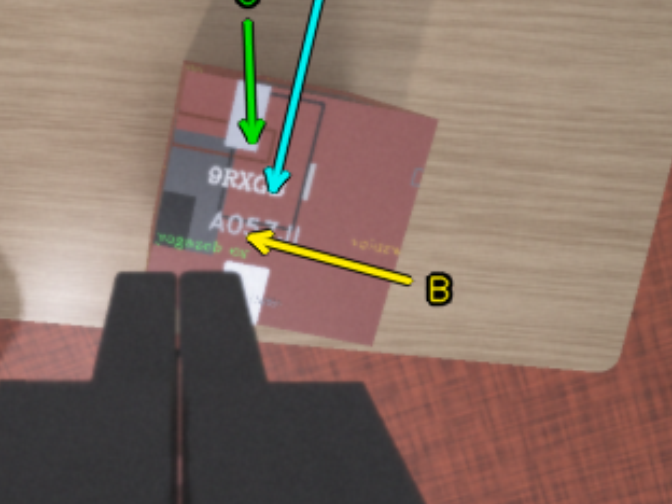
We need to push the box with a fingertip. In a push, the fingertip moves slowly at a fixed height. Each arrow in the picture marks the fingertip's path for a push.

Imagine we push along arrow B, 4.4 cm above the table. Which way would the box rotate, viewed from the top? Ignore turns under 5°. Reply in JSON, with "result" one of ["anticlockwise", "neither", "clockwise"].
{"result": "clockwise"}
